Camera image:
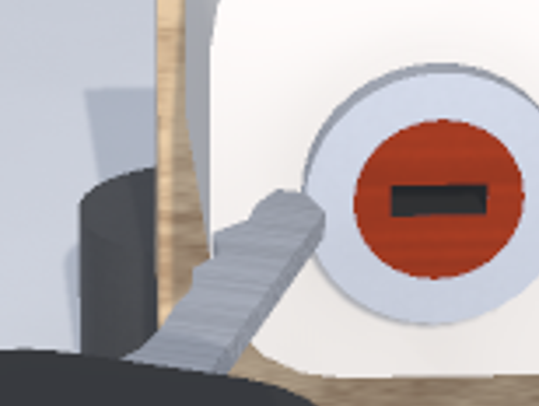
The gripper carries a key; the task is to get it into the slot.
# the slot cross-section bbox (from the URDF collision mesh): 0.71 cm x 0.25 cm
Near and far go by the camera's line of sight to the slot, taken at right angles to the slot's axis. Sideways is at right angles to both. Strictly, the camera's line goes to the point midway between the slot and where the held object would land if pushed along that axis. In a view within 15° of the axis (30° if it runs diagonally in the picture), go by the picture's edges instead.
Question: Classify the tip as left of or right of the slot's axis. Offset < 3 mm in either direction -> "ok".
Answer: Left
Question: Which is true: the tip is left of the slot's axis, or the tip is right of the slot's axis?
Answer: Left
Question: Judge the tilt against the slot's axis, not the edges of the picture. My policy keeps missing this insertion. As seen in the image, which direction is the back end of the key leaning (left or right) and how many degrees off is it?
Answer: Left, 20 degrees
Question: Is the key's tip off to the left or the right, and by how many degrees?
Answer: The right, 20°
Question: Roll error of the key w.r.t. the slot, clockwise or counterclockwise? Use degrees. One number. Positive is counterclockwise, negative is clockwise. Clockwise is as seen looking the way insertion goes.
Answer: 0
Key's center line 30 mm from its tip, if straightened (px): (339, 386)
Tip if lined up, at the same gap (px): (451, 228)
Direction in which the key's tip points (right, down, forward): [0.35, -0.30, 0.89]
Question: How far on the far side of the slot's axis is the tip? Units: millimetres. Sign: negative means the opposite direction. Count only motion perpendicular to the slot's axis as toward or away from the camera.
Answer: -5.8
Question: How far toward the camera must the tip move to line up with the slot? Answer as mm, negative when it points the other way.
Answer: -5.8
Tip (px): (290, 203)
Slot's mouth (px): (438, 200)
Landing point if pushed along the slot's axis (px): (283, 175)
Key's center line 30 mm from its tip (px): (156, 379)
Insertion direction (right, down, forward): [-0.01, -0.31, 0.95]
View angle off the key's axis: 26 degrees
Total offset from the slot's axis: 11.7 mm
